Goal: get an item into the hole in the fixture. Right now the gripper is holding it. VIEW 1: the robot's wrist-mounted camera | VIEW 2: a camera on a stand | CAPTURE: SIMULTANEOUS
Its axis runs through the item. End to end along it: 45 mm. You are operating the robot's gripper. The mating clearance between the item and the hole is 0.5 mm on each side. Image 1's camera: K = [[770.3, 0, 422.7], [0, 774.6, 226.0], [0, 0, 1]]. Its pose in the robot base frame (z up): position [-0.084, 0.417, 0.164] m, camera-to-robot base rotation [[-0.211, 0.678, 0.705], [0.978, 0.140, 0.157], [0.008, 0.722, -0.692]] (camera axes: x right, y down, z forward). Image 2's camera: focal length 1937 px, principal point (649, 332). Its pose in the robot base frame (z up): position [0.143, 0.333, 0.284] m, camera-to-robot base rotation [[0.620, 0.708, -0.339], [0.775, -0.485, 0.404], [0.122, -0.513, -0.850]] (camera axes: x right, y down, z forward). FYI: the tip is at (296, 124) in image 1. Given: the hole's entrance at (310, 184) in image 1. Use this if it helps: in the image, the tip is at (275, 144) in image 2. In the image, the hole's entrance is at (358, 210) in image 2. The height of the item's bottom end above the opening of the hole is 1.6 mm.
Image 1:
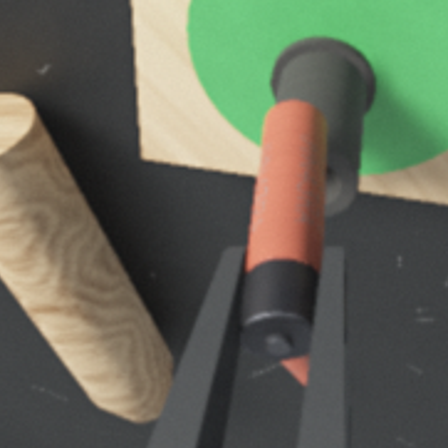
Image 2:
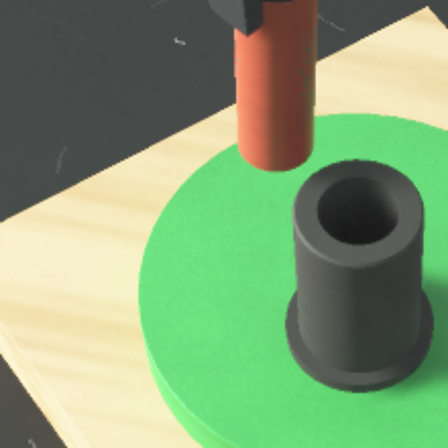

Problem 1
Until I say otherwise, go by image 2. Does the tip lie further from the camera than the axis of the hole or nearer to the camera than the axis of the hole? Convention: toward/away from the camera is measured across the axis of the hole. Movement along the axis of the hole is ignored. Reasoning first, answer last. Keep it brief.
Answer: Image 2: tip at (275, 144), hole at (358, 210)
Image 1: tip at (296, 124), hole at (310, 184)
Let g be the gap along the axis, d the offset away from image 2's camera, and s the offset to the right in image 2
s ≈ -11.0 mm
In image 2 it looks 9.3 mm out along the axis: 0.57 g + 0.82 d + 0.03 s = 9.3
In image 1 it looks -9.6 mm out along the axis: 0.69 g - 0.61 d + 0.39 s = -9.6
Solving: g = 1.7 mm, d = 10.6 mm
Answer: Further

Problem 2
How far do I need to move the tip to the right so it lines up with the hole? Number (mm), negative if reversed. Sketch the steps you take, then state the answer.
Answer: Tip at (275, 144), hole at (358, 210)
Gap along the axis ≈ 1.6 mm
Pushed straight in, it lands at (276, 151)
Its miss has a component of 79.8 px to the left
Scale that way ≈ 7.28 px/mm
Offset = 79.8 / 7.28 = 11.0 mm
Answer: 11.0

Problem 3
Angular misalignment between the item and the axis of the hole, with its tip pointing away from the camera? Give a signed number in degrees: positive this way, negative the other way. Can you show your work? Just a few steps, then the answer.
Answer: If it were straight, the item would be seen about 36° from end-on
It's seen about 39° from end-on
Its tail end leans 39 - 36 = 3° further from the camera, so its tip points nearer to the camera
Answer: -3

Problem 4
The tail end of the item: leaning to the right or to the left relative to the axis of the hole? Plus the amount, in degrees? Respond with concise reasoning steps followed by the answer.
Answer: Tip at (275, 144)
20 mm back along its center line: (275, 48)
If it were straight, that would be at (269, 53)
The difference has a component of 6.4 px to the right
At about 7.78 px/mm, that's 6.4 / 7.78 = 0.8 mm
Its tail end leans asin(0.8 / 20) = 2° that way, so its tip points to the left
Answer: Right, 2°

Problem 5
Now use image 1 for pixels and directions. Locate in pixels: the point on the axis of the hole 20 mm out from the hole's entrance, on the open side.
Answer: (299, 266)

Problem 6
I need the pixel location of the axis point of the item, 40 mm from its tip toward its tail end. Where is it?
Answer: (281, 315)

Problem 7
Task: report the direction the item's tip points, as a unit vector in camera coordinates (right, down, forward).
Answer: [-0.06, -0.72, 0.69]

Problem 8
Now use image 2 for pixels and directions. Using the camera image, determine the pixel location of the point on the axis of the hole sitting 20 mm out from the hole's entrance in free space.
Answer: (357, 123)

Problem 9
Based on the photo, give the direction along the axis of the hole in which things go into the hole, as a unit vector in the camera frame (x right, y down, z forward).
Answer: [-0.12, 0.51, 0.85]

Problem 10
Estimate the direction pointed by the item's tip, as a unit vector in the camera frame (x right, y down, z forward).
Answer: [-0.16, 0.55, 0.82]

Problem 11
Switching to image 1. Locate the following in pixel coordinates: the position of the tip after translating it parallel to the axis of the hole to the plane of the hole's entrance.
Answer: (297, 118)

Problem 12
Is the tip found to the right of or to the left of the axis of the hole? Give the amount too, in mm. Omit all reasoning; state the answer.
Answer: Left, 3.9 mm

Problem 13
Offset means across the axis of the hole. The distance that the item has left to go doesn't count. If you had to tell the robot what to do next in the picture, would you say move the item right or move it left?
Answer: I'd say move it right.
